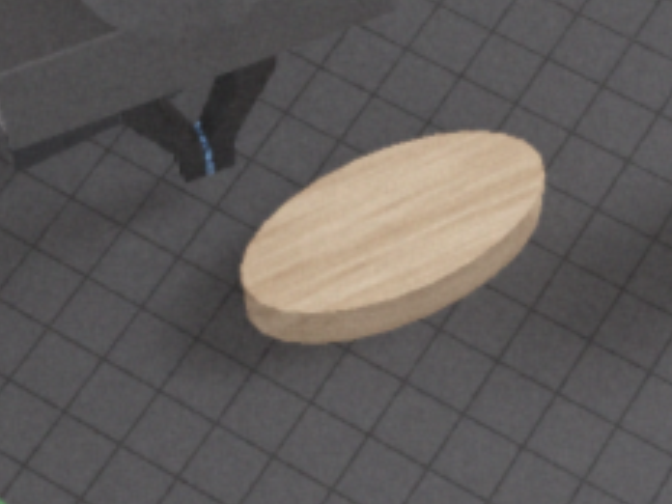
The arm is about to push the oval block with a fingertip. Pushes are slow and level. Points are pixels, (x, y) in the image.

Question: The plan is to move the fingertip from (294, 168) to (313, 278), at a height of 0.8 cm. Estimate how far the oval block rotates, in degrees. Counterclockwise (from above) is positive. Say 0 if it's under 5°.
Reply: 32
